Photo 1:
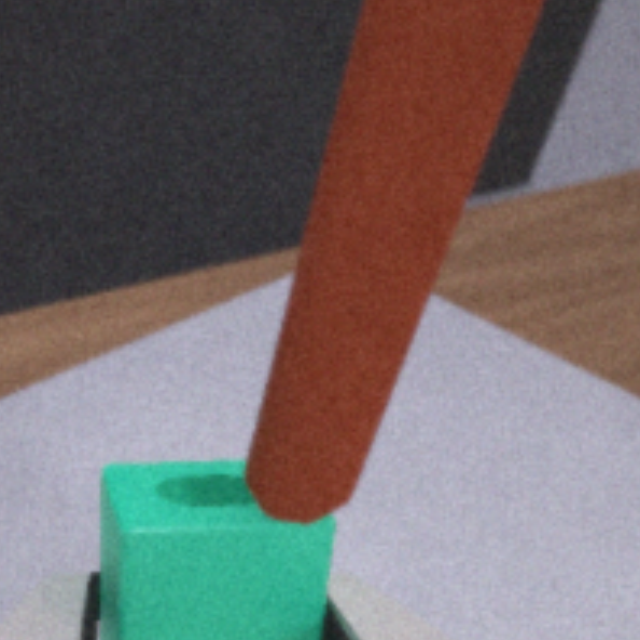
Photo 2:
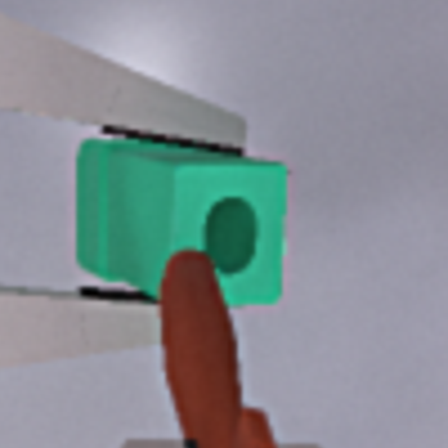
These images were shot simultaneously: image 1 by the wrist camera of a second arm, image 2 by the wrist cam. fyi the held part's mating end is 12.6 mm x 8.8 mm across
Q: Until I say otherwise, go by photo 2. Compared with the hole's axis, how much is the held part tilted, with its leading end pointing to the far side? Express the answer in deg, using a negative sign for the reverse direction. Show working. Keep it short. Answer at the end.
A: Leading end at (185, 279)
50 mm back along its center line: (199, 353)
If it were straight, that would be at (324, 338)
The difference has a component of 99.8 px to the near side
At about 6.35 px/mm, that's 99.8 / 6.35 = 15.7 mm
Its rear end leans asin(15.7 / 50) = 18° that way, so its leading end points to the far side
Answer: 18
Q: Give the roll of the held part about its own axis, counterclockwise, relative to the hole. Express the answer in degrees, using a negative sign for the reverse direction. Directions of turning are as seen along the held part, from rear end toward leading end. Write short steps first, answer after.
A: Across its leading end, its midline runs from (171, 275) to (200, 282)
Matched to the hole, that would run from (170, 278) to (200, 279)
So it's rolled about 13° clockwise
Answer: -13
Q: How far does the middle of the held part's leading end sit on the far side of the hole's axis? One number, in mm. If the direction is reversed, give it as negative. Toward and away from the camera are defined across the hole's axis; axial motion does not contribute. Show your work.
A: Photo 2: leading end at (185, 279), hole at (230, 236)
Photo 1: leading end at (289, 506), hole at (211, 490)
Let g be the gap along the axis, d the offset away from photo 2's camera, and s the offset downward in photo 2
s ≈ 9.9 mm
In photo 2 it looks -5.2 mm out along the axis: 0.44 g + 0.9 d - 0.05 s = -5.2
In photo 1 it looks -1.4 mm out along the axis: 0.93 g + 0.37 d - 0.04 s = -1.4
Solving: g = 1.2 mm, d = -5.8 mm
Answer: -5.8
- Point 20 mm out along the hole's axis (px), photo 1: (221, 328)
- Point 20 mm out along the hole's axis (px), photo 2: (281, 252)
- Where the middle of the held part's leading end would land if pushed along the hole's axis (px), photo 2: (183, 278)
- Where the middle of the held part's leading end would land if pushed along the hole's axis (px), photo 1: (288, 516)
